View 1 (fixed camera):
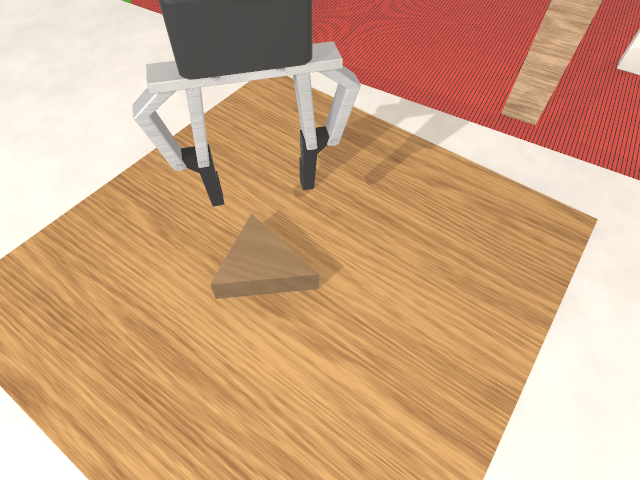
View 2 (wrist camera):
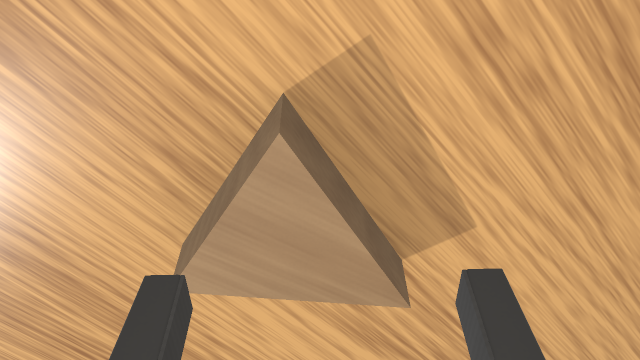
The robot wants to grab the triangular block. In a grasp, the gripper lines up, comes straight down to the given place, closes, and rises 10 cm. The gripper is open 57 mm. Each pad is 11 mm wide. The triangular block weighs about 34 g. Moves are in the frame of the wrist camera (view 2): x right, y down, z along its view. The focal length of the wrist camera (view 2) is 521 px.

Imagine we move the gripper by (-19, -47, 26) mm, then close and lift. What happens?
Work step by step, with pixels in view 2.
Open fingertips: (140, 89) and (358, 84)
Their height above the table: 12 mm
Way in: clear.
Between the pads: nothing. They close 3 mm to the side of it.
Answer: The fingers miss it, and close on air.

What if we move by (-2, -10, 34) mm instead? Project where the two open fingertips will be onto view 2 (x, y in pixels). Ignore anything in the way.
(211, 229) and (417, 225)

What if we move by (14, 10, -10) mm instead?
(249, 356) and (544, 350)

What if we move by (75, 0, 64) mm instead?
(461, 250) and (632, 247)

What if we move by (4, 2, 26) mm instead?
(229, 279) and (446, 275)
